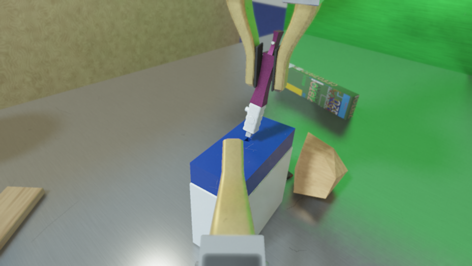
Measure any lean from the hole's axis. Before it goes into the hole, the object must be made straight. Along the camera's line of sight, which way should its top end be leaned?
Toward the camera
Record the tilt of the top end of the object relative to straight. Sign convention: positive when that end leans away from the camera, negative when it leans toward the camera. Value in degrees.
5°
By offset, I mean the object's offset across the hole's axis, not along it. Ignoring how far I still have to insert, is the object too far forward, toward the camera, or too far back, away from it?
It's too far forward.
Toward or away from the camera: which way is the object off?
Toward the camera
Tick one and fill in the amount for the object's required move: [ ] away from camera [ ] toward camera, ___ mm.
Away from camera, 1.9 mm
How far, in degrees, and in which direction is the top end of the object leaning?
10° to the right
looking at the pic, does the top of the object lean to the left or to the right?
right
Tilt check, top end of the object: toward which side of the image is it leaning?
Right
